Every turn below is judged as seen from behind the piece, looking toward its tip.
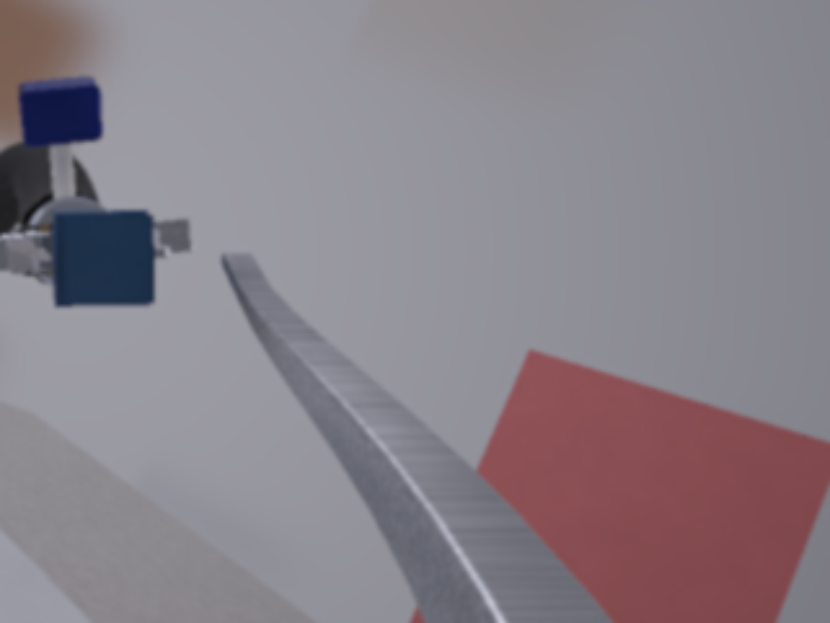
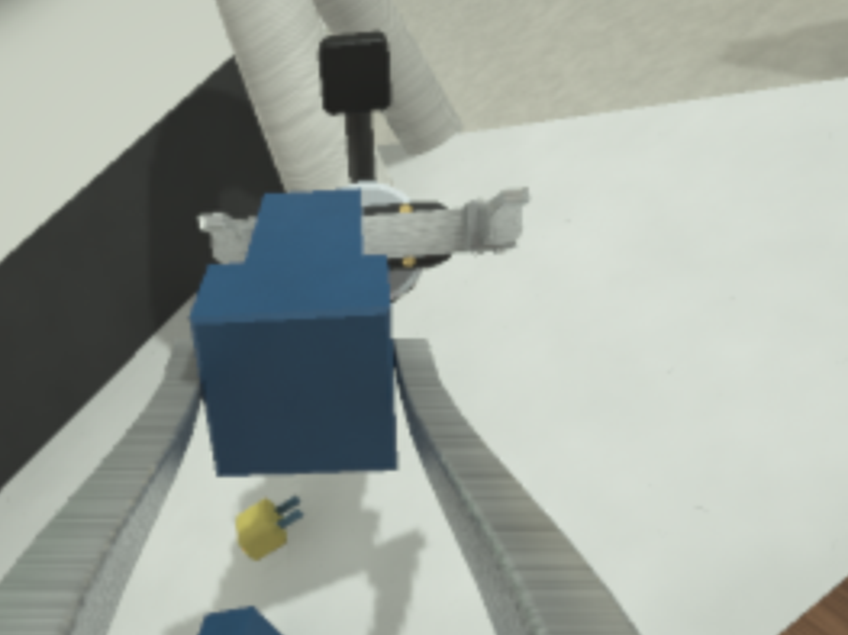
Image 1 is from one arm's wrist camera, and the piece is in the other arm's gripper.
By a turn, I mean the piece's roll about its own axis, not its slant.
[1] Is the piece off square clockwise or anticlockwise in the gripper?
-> anticlockwise
